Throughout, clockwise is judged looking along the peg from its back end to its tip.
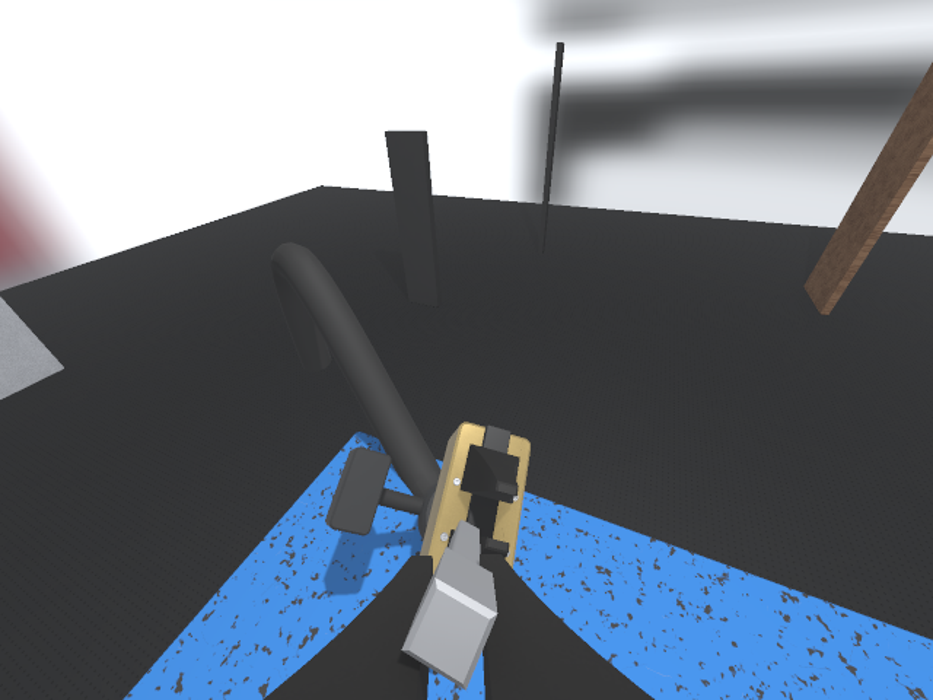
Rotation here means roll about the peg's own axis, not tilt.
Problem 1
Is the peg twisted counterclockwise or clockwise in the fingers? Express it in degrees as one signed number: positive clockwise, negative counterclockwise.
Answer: 27
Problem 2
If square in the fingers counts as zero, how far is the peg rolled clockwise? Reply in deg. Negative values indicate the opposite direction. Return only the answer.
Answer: 27
